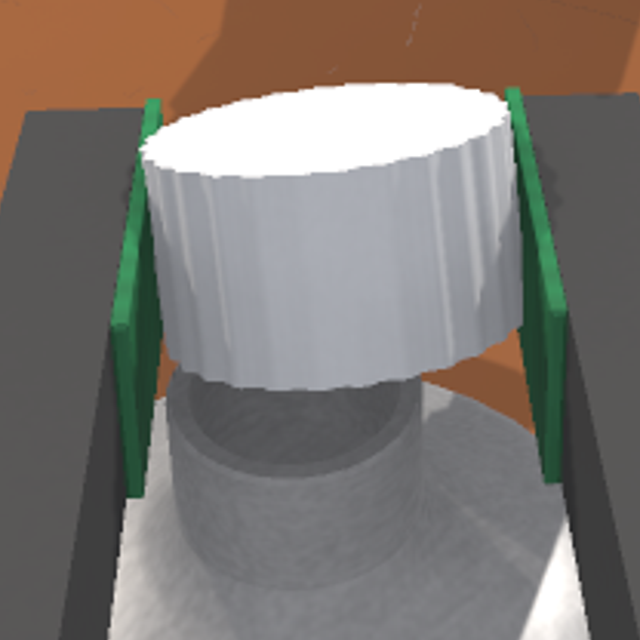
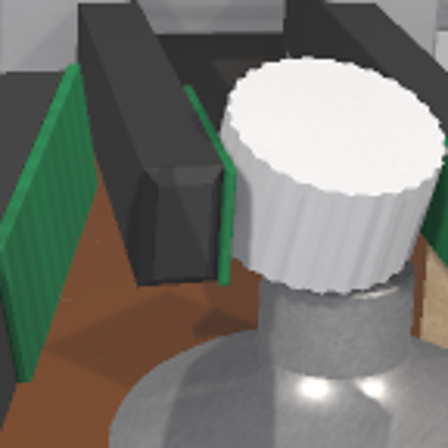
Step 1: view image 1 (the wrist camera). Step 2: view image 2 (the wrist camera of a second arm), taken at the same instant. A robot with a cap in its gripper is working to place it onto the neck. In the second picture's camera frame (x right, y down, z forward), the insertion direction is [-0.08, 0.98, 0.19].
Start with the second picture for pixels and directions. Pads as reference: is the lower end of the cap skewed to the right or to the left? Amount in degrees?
left, 5°

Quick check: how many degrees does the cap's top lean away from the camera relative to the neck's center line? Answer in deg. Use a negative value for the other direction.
-18

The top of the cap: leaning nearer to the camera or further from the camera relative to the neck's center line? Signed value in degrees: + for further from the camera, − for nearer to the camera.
-18

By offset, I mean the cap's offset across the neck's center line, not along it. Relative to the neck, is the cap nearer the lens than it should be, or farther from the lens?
Nearer

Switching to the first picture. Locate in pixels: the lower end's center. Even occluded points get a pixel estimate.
x=346, y=320

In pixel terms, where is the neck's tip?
x=294, y=388

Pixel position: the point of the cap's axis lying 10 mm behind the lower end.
x=331, y=180

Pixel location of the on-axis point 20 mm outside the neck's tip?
x=283, y=153

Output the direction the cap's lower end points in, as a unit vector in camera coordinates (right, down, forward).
[0.10, 0.98, 0.16]

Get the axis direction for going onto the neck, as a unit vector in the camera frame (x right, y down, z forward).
[0.01, 0.87, 0.49]

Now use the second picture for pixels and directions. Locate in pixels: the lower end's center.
x=310, y=217

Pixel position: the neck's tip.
x=339, y=263

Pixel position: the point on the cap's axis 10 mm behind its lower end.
x=330, y=149

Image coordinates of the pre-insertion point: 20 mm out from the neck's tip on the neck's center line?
x=350, y=100

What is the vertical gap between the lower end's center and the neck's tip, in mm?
6.0 mm

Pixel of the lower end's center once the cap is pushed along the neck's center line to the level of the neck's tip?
x=307, y=265

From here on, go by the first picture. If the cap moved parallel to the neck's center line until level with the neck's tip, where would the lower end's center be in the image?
x=348, y=387

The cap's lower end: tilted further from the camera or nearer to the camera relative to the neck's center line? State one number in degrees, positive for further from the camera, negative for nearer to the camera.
-21

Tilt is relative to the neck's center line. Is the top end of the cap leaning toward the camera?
No
